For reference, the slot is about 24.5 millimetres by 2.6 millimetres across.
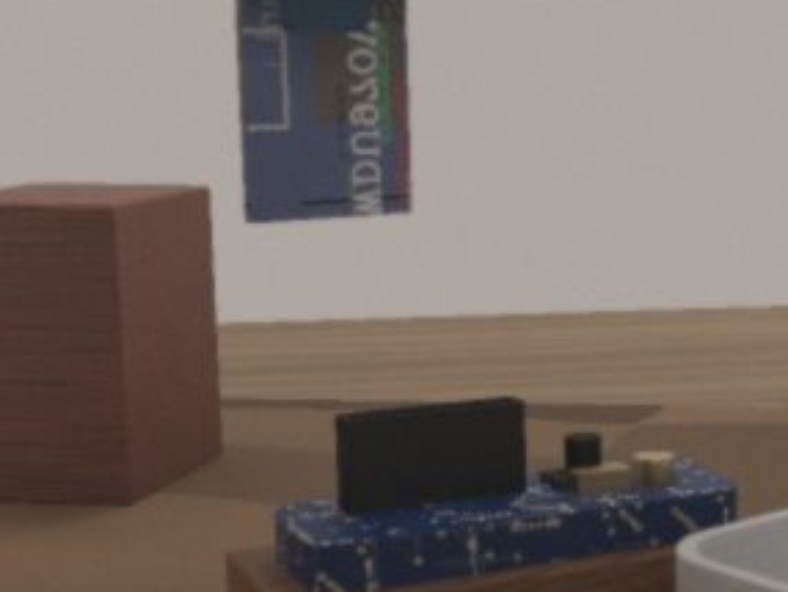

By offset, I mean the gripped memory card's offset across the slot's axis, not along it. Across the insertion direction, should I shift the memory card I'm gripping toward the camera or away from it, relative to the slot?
I should shift it away from the camera.
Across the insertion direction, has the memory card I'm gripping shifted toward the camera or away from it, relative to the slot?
It has shifted toward the camera.
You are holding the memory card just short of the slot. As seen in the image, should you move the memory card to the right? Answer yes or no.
Yes
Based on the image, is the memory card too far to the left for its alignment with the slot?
Yes
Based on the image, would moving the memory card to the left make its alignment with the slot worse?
Yes
